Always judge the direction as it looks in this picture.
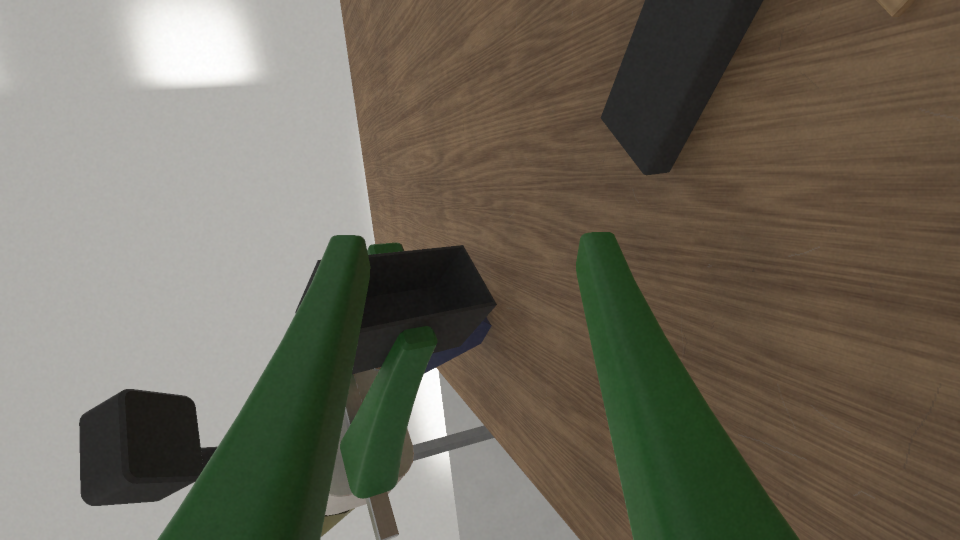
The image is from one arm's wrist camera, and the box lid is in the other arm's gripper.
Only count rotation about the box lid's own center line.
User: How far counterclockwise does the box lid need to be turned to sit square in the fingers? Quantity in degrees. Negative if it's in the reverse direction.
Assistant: -6

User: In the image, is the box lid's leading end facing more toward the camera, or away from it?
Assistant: toward

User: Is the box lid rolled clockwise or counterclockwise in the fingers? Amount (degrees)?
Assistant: counterclockwise, 6°
